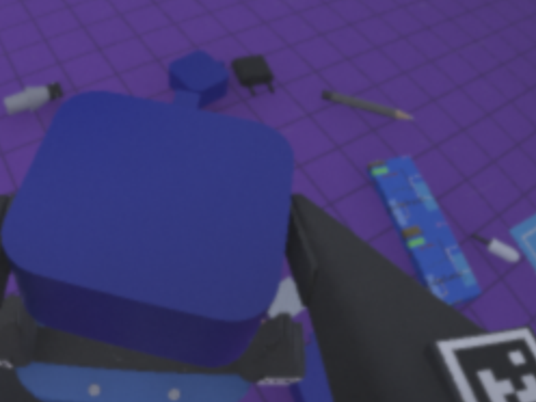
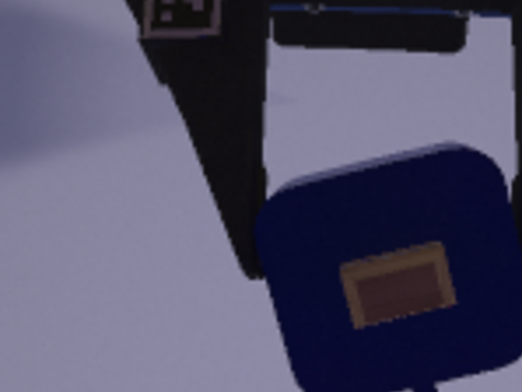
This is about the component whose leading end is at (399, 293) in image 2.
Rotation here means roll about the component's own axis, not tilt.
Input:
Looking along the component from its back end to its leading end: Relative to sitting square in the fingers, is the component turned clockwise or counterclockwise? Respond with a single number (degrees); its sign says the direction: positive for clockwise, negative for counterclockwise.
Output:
15
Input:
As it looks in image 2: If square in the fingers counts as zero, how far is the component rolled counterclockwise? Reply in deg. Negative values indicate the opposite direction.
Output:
15
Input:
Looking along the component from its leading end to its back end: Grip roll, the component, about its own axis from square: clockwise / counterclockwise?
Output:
counterclockwise
